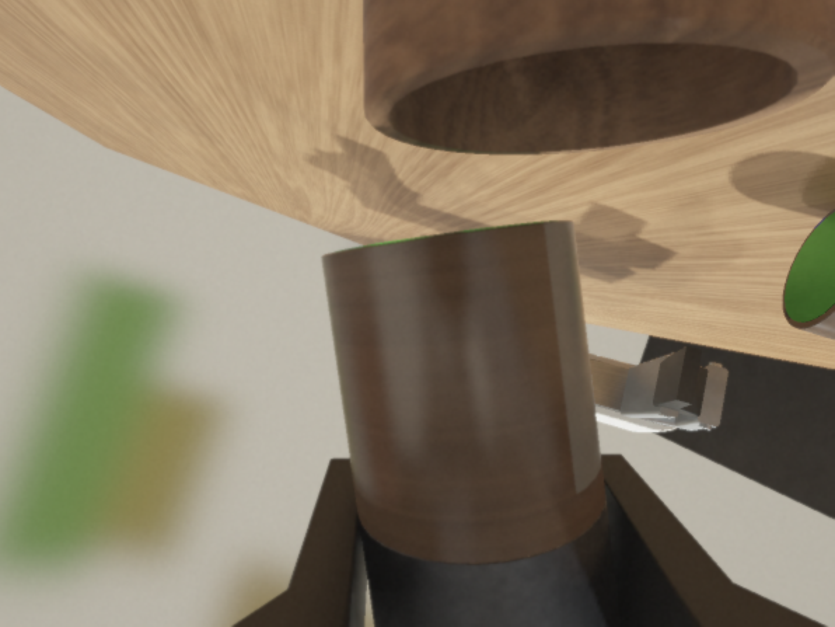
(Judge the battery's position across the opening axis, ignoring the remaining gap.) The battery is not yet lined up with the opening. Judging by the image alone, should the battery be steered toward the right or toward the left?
Toward the right
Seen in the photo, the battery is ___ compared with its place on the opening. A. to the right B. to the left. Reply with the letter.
B
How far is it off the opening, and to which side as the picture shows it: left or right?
13.2 mm to the left
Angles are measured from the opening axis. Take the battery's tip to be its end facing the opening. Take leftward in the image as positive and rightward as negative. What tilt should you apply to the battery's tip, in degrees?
-8°
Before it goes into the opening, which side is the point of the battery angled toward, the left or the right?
It's angled toward the left.
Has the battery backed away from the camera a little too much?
Yes
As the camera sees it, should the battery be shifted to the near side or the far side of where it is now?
the near side
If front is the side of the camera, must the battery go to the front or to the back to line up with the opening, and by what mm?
To the front, 16.5 mm.
